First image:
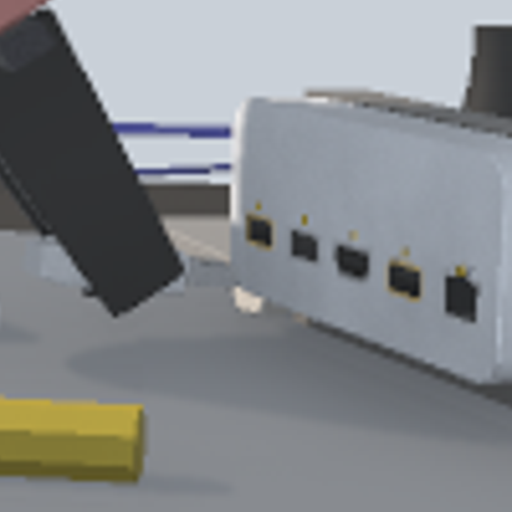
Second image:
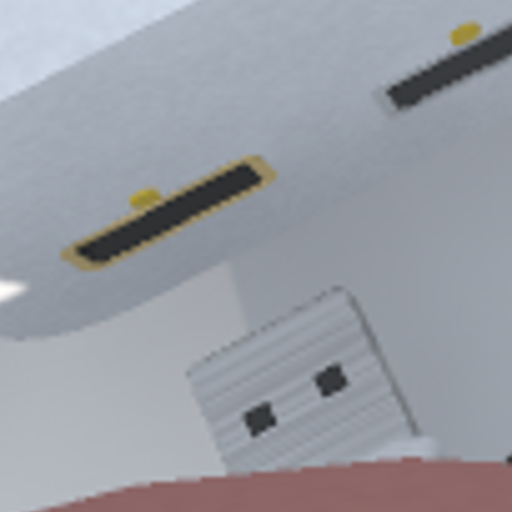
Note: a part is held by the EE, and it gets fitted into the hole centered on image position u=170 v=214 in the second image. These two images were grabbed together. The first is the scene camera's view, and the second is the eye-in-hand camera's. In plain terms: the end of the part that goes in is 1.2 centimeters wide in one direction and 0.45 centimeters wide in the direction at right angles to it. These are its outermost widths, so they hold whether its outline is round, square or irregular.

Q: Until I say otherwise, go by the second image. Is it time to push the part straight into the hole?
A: No. Tilt the part's tail end 6° away from the camera, pivoting on its leading end. Shift the part 3.1 mm left and 8.1 mm toward the camera. Then guide it straight in.
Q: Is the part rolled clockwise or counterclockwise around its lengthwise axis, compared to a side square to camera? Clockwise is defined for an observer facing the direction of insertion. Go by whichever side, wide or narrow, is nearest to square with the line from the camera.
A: counterclockwise
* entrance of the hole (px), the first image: [259, 231]
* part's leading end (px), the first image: [226, 273]
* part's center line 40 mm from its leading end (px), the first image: [50, 260]
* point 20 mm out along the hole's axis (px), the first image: [170, 233]
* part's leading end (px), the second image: [272, 335]
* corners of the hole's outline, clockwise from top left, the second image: [71, 250], [244, 161], [266, 180], [98, 266]
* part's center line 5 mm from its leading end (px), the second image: [301, 398]
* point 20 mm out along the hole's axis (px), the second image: [289, 497]
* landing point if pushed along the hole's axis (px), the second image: [228, 233]
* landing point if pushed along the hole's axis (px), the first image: [260, 272]
